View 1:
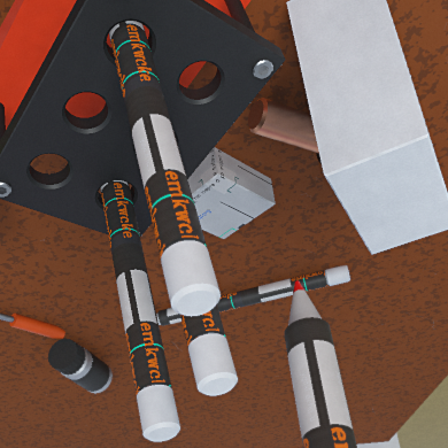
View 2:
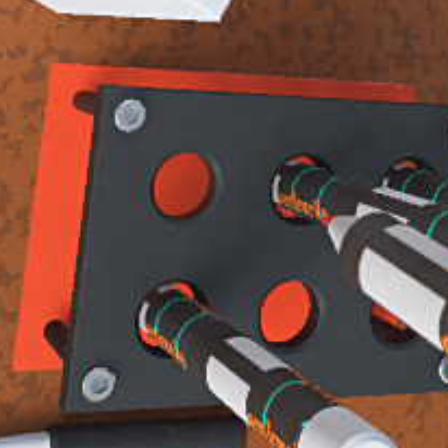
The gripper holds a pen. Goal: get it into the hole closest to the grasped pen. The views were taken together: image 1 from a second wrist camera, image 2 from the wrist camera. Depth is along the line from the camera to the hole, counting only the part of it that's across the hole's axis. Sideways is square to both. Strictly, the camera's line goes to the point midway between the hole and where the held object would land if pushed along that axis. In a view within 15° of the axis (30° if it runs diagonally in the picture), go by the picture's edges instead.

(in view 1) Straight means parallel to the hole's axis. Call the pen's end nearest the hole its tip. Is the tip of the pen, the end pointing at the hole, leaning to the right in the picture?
Yes

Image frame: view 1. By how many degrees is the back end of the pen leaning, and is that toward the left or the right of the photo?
7°, toward the left.

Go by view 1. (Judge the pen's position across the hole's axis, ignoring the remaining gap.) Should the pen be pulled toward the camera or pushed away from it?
pulled

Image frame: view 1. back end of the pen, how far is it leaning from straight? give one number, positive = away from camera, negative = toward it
-4°

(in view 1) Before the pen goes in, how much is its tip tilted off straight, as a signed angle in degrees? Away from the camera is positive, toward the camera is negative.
+4°

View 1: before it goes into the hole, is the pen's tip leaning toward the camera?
no

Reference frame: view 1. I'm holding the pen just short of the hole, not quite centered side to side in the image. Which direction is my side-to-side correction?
Leftward.

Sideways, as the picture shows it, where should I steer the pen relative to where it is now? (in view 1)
Further left
